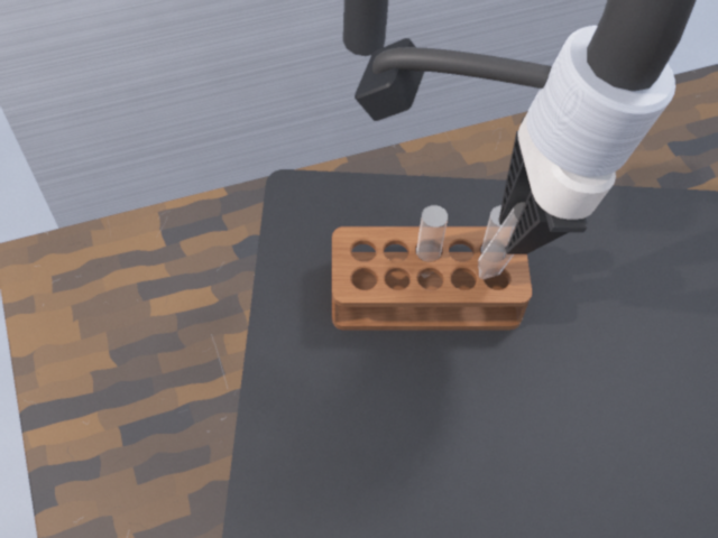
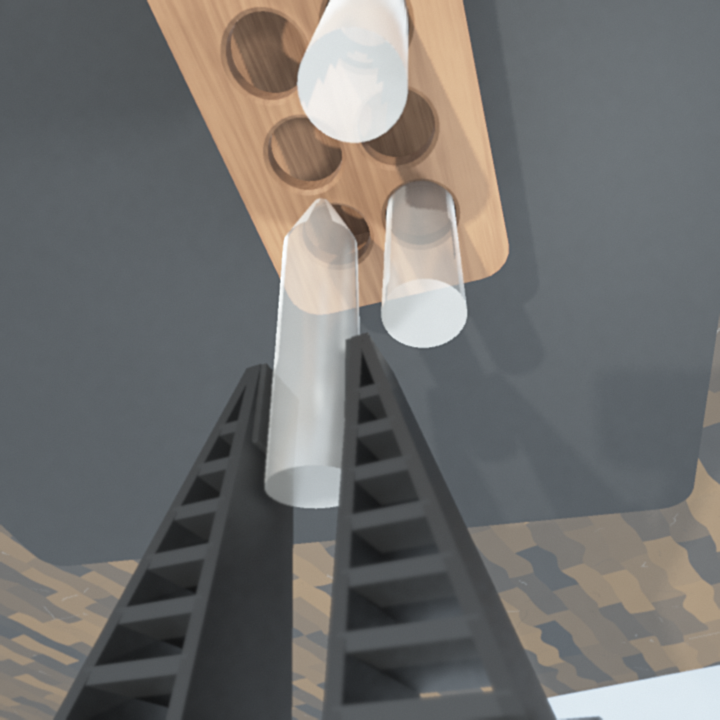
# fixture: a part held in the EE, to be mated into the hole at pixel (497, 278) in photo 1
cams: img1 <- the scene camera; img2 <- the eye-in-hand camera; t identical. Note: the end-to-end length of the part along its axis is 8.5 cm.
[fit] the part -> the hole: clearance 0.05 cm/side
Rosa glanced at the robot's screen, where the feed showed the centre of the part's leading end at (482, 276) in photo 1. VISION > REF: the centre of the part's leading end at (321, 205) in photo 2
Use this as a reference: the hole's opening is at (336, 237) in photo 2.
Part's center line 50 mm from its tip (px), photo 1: (507, 241)
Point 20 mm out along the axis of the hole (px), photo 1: (501, 264)
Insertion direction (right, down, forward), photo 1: [-0.02, 0.52, 0.85]
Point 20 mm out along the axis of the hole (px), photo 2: (329, 275)
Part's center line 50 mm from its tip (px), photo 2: (318, 345)
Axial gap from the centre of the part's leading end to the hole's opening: 2 mm
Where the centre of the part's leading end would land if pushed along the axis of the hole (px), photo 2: (322, 202)
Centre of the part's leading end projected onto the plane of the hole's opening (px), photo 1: (481, 278)
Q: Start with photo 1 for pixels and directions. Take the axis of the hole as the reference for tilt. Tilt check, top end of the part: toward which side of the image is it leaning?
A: Right
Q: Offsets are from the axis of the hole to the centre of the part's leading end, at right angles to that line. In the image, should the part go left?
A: No
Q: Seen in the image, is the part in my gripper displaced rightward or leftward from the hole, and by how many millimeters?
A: Leftward, 11 mm
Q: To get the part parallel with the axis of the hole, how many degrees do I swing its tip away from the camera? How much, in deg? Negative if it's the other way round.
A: 5
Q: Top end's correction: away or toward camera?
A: toward
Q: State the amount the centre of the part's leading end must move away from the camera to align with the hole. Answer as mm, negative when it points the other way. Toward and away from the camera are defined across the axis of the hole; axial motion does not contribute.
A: 4
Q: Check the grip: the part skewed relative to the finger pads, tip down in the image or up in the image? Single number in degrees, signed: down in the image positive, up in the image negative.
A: 0
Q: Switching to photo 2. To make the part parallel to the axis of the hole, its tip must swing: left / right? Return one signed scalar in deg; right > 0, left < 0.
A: 7
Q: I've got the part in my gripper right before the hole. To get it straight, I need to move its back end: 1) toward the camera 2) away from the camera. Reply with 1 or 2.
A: 1
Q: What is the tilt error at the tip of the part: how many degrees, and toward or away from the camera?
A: 11° toward the camera
